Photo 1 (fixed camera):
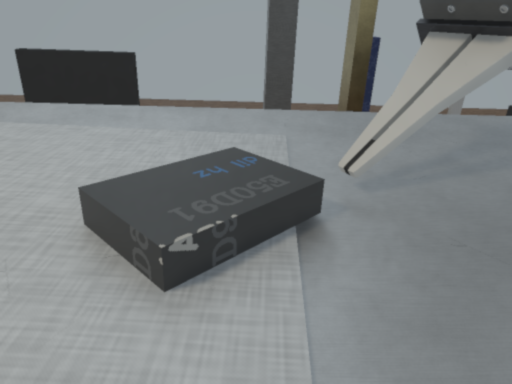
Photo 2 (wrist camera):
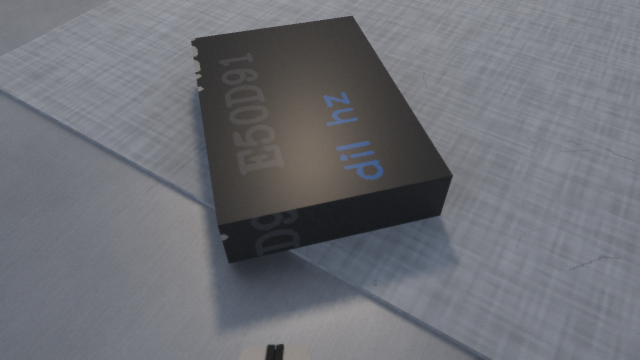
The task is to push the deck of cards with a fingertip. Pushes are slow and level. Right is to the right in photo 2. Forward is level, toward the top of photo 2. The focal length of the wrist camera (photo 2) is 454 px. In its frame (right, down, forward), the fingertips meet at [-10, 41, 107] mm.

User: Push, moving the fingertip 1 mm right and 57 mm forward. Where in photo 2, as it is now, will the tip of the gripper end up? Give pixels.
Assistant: [289, 175]

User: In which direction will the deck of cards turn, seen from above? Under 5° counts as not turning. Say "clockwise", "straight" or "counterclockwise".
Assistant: straight

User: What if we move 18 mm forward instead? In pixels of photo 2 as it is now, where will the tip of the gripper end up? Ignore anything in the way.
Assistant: [280, 284]
